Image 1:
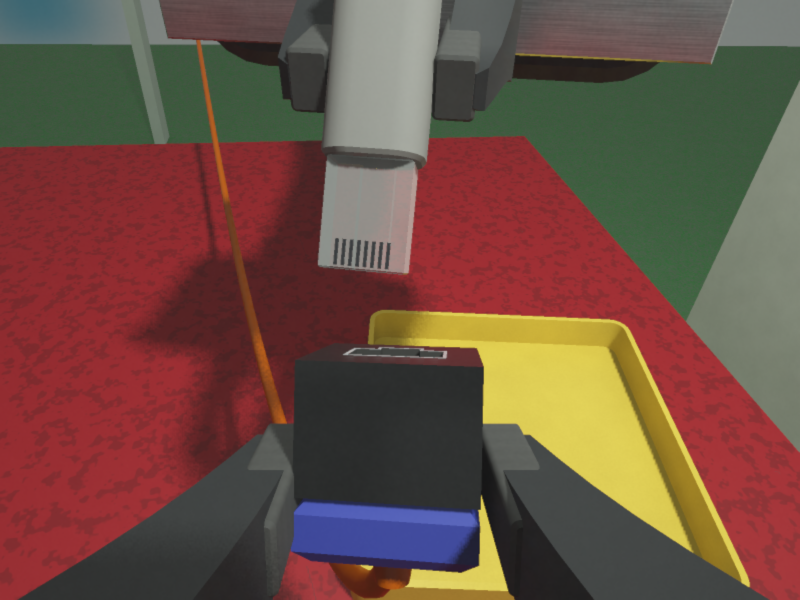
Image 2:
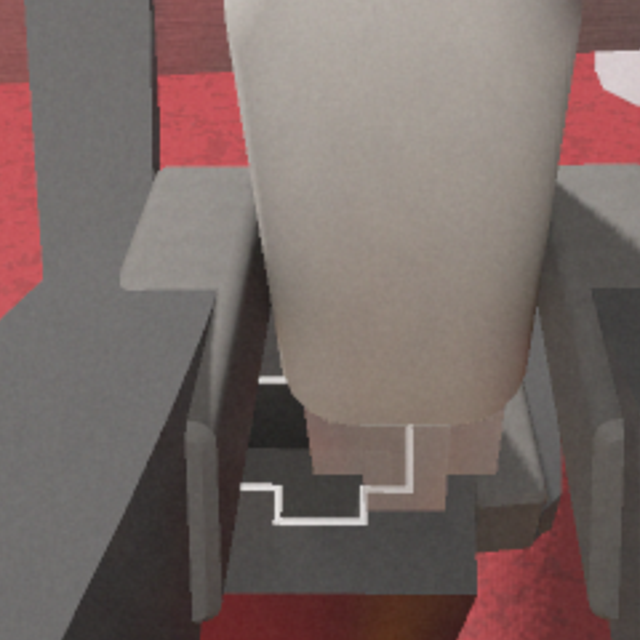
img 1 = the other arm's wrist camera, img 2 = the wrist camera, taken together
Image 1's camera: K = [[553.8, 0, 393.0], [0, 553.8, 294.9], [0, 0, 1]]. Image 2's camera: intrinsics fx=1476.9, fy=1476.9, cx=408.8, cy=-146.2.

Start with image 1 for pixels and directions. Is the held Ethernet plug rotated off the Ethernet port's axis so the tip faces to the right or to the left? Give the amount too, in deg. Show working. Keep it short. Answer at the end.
Tip at (364, 270)
30 mm back along its center line: (384, 50)
If it were straight, that would be at (369, 52)
The difference has a component of 15.4 px to the right
At about 7.32 px/mm, that's 15.4 / 7.32 = 2.1 mm
Its tail end leans asin(2.1 / 30) = 4° that way, so its tip points to the left
Answer: left, 4°

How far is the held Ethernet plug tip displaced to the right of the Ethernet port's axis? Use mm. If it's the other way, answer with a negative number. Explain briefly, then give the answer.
Tip at (364, 270), Ethernet port at (397, 353)
Gap along the axis ≈ 10.9 mm
Pushed straight in, it lands at (362, 349)
Its miss has a component of 34.6 px to the left
Scale that way ≈ 7.39 px/mm
Offset = 34.6 / 7.39 = 4.7 mm
Answer: -4.7

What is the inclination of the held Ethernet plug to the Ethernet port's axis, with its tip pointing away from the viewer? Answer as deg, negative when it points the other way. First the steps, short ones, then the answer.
If it were straight, the held Ethernet plug would be seen about 92° from end-on
It's seen about 89° from end-on
Its tail end leans 92 - 89 = 3° toward the viewer, so its tip points away from the viewer
Answer: +3

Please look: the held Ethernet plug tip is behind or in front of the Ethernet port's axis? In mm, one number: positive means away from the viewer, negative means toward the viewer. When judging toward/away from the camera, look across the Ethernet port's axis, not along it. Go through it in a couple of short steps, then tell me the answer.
Image 1: tip at (364, 270), Ethernet port at (397, 353)
Image 2: tip at (404, 423), Ethernet port at (322, 433)
Let g be the gap along the axis, d the offset away from image 1's camera, and s the offset to the right in image 1
s ≈ -4.7 mm
In image 1 it looks 11.2 mm out along the axis: 0.99 g + 0.11 d = 11.2
In image 2 it looks 1.0 mm out along the axis: 0.31 g - 0.93 d - 0.19 s = 1.0
Solving: g = 10.9 mm, d = 3.5 mm
Answer: +3.5
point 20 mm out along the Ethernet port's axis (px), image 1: (400, 201)
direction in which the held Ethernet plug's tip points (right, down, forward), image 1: [-0.09, 0.99, 0.05]
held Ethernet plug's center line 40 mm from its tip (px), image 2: (403, 98)
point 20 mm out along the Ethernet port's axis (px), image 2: (332, 327)
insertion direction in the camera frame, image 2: [-0.08, 0.63, 0.77]
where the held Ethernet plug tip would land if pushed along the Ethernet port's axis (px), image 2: (393, 474)

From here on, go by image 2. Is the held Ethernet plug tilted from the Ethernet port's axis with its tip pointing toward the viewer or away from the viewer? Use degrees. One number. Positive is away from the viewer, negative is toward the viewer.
-1
